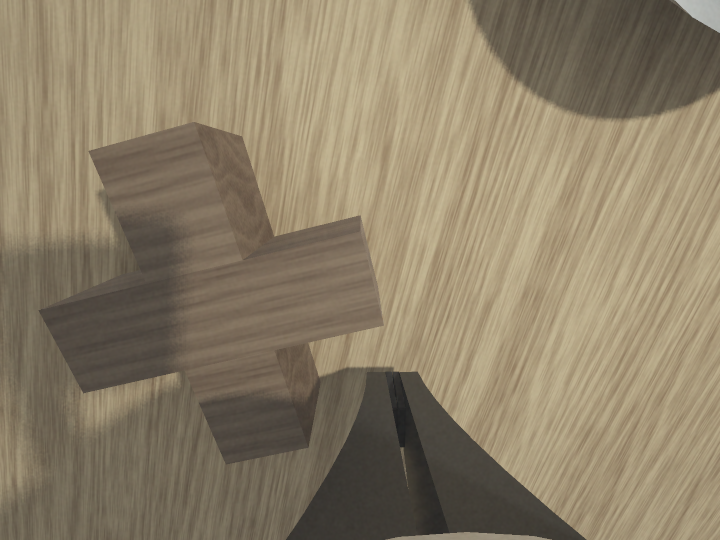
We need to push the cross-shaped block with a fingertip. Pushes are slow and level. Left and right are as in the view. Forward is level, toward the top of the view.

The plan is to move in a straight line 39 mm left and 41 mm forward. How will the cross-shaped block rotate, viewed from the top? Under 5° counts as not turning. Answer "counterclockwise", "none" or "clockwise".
counterclockwise
